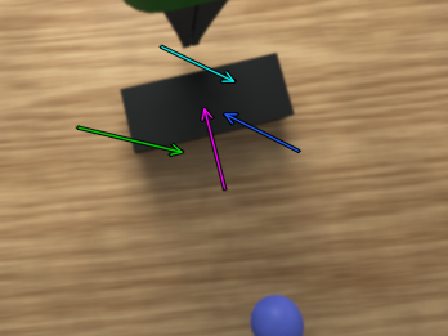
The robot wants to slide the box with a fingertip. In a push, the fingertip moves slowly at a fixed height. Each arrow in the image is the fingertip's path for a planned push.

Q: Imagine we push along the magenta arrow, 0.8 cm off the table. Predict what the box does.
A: It slides along with almost no turn.
